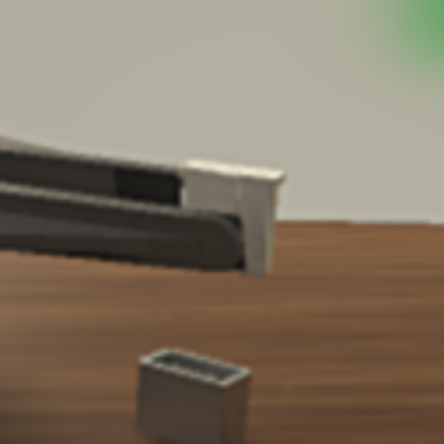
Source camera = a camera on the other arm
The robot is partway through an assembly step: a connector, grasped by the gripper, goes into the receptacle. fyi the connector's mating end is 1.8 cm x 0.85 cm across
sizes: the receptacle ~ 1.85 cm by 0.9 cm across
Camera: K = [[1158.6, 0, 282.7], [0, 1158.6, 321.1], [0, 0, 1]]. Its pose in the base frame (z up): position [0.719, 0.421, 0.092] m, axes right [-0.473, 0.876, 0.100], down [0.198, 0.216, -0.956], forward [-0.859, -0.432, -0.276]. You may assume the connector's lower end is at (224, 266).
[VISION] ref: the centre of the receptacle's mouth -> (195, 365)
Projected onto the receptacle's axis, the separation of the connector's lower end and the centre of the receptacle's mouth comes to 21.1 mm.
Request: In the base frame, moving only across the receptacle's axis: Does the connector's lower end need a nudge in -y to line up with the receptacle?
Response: Yes
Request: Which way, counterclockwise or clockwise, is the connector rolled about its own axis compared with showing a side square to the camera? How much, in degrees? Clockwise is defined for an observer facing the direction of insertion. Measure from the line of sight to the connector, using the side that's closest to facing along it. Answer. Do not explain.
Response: 13.1° clockwise
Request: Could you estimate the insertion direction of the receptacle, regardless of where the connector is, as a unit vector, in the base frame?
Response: [0.00, 0.00, -1.00]
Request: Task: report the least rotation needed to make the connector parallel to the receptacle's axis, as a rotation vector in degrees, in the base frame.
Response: [0, 0, 0]
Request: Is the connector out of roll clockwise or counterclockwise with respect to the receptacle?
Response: Counterclockwise
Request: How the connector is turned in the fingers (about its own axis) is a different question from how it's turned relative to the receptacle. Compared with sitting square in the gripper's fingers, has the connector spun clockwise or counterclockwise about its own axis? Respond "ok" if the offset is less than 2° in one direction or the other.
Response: Counterclockwise
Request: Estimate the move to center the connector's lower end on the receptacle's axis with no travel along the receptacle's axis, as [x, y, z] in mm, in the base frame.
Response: [3.9, -2.5, 0.0]
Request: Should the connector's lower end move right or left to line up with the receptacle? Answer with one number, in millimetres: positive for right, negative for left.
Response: -4
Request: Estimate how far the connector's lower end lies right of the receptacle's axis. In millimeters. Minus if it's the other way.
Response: 4
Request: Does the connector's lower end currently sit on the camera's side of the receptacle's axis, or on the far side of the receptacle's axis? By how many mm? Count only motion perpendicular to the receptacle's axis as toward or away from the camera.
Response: Hard to tell from this view: somewhere between 5 mm to the camera's side and 5 mm to the far side. A closer look or another angle would help.
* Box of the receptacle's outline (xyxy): [146, 350, 244, 381]
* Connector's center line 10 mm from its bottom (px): (228, 218)
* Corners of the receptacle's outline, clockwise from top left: (146, 360), (170, 350), (244, 371), (222, 381)
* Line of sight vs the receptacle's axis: 71.4°
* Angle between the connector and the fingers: 92.9°
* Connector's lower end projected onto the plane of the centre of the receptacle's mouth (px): (215, 364)
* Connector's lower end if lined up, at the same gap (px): (203, 267)
